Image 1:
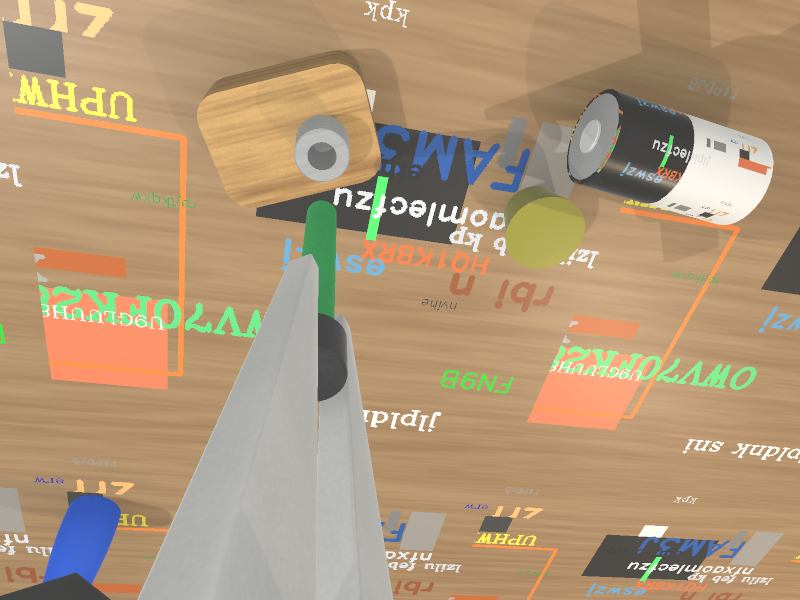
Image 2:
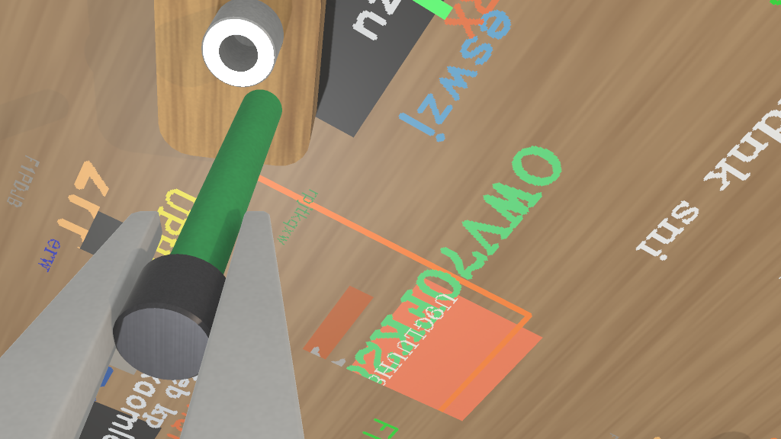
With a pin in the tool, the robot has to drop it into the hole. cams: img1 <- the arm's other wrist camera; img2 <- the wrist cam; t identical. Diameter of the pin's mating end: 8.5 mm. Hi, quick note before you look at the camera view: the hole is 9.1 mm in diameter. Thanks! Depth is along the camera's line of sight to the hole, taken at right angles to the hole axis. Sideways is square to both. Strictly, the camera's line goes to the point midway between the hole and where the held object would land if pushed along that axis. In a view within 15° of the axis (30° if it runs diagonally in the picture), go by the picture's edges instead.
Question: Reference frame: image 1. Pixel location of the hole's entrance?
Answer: [322, 156]

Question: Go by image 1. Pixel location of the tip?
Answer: [321, 213]

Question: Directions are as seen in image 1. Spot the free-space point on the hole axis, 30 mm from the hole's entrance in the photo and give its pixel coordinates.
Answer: [319, 196]

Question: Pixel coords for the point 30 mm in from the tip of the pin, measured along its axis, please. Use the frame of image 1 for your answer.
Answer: [318, 263]

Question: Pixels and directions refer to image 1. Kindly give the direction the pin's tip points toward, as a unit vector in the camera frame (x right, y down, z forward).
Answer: [-0.08, -0.54, 0.84]

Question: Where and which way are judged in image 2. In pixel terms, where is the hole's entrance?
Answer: [238, 53]

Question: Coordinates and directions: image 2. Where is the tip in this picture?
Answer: [262, 106]

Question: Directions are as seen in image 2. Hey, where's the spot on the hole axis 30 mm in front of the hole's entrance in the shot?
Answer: [211, 110]

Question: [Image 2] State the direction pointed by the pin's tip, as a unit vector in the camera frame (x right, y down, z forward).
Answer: [0.05, -0.55, 0.83]

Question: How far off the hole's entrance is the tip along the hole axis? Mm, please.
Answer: 21.2 mm

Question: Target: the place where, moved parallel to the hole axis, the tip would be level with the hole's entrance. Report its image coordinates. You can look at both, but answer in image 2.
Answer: [276, 67]

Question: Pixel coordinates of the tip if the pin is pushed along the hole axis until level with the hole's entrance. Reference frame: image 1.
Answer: [323, 183]

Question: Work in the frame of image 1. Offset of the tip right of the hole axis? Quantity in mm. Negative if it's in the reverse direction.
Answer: 0.8
